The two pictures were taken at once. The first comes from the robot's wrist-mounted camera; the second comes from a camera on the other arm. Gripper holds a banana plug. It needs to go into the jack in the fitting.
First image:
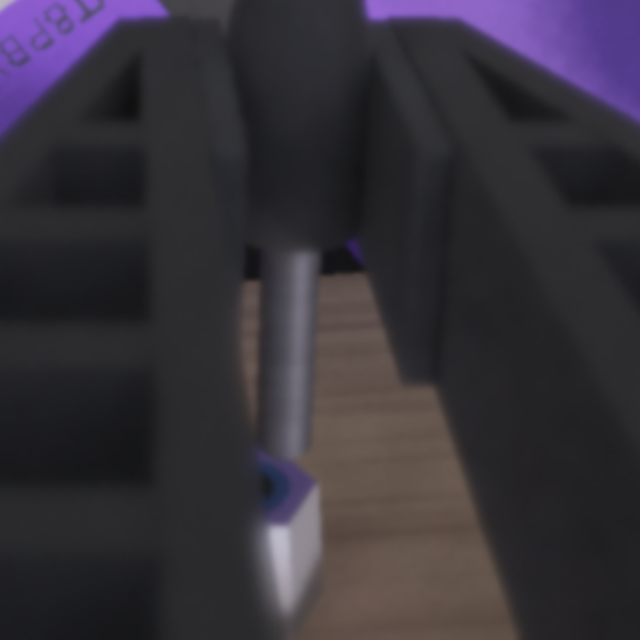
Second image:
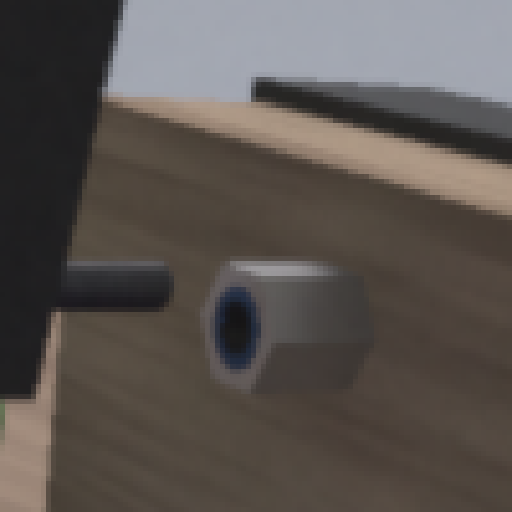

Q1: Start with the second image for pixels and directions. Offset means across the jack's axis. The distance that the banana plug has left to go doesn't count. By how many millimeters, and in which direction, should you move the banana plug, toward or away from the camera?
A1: 2.1 mm toward the camera
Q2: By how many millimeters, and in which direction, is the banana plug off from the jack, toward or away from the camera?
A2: 2.1 mm away from the camera
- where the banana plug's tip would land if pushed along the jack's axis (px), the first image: [286, 509]
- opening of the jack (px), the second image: [236, 328]
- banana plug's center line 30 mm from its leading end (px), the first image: [298, 53]
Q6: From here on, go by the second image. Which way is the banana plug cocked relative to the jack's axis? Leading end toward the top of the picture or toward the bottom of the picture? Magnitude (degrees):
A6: 0 degrees
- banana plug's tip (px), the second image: [165, 285]
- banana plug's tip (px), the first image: [282, 449]
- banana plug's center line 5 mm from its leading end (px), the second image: [107, 286]
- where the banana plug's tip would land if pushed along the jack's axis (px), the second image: [221, 285]
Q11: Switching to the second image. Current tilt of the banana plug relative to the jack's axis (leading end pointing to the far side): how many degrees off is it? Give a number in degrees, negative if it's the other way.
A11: -5
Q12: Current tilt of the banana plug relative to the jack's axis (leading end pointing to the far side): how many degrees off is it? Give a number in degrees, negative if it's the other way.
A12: -5
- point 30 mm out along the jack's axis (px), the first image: [218, 116]
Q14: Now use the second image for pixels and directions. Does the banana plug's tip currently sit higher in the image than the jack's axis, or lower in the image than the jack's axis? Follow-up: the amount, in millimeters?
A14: higher, 3.4 mm
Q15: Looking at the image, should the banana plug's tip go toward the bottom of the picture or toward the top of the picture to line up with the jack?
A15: down
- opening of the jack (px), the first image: [244, 487]
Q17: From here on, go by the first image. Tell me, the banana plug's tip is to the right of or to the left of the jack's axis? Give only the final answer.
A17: right
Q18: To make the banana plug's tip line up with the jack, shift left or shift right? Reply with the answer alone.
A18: left
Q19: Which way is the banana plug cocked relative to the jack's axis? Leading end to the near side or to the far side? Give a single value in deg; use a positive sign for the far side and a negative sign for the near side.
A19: -1
